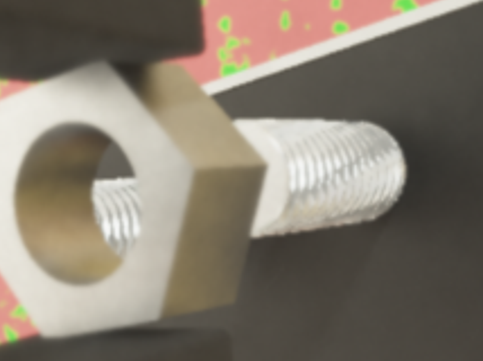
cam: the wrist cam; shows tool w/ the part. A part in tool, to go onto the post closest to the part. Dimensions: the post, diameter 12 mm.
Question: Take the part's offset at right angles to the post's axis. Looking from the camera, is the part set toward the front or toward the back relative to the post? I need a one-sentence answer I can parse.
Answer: It is set toward the front.
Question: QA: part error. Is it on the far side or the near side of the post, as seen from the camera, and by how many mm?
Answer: Near side, 5 mm
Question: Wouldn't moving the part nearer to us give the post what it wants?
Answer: No
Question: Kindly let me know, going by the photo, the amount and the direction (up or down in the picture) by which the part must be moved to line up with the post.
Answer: Up, 1 mm
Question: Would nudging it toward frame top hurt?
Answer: No
